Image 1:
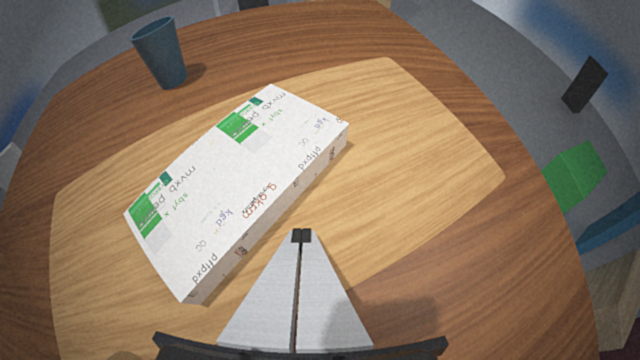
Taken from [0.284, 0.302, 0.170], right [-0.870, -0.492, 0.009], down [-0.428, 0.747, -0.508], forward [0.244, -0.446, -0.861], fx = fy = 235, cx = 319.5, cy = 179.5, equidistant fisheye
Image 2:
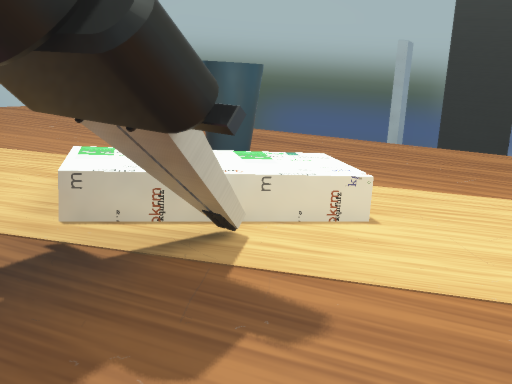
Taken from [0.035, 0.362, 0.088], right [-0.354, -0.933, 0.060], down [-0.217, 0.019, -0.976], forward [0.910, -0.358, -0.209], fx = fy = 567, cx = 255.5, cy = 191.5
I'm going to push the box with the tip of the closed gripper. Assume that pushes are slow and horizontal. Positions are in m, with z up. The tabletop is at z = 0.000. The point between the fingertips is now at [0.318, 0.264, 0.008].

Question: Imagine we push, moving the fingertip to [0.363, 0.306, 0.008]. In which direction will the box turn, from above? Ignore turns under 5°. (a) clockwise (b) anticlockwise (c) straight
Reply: a
